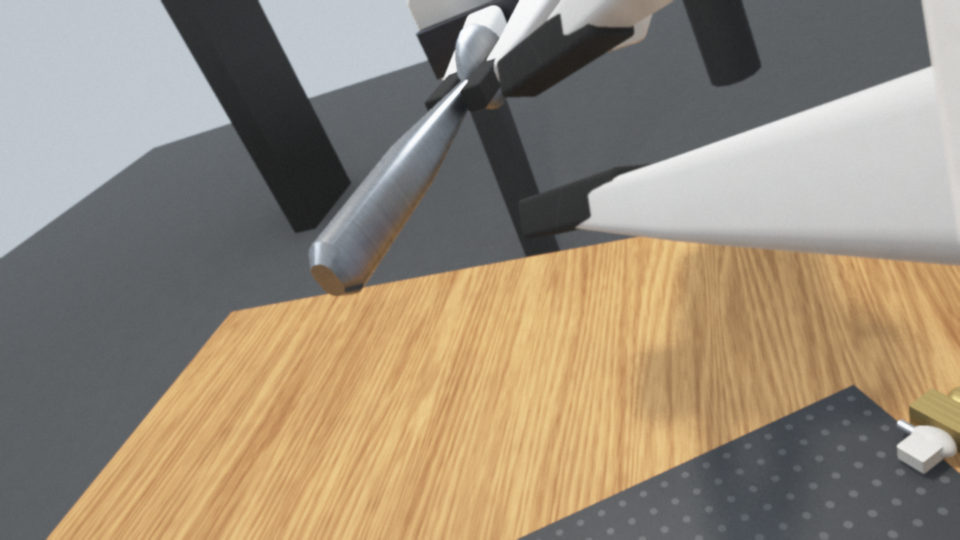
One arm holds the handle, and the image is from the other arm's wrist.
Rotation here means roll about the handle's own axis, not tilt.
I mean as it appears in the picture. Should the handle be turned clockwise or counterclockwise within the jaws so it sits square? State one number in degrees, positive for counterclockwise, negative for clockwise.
-8
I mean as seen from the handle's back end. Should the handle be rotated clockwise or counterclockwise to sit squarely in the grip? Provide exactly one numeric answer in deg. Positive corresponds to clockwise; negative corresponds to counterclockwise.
-8
